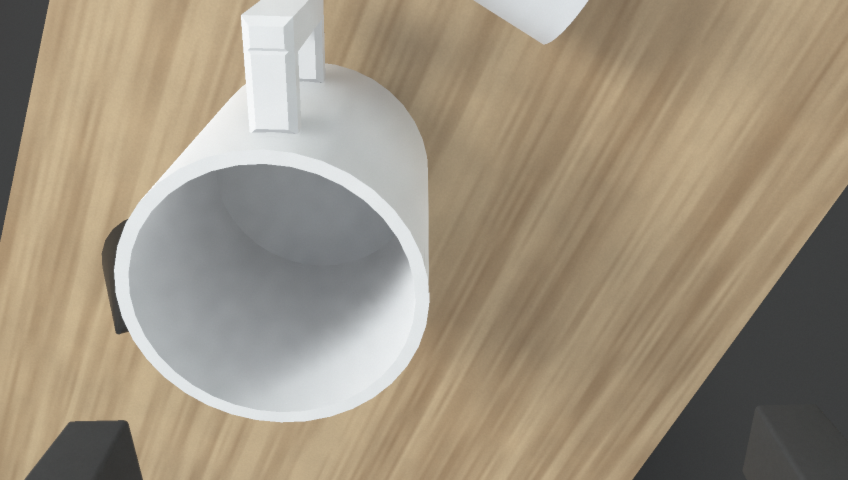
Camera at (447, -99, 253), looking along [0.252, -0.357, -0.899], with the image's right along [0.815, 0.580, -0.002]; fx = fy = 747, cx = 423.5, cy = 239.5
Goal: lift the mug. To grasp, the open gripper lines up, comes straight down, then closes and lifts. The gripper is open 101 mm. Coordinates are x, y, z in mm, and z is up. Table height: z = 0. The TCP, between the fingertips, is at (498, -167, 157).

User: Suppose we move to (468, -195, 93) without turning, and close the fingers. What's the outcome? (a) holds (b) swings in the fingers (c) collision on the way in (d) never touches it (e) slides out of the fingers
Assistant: d

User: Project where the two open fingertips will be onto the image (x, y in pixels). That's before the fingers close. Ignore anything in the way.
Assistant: (64, 291) and (474, 281)

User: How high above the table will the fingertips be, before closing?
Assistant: 93 mm
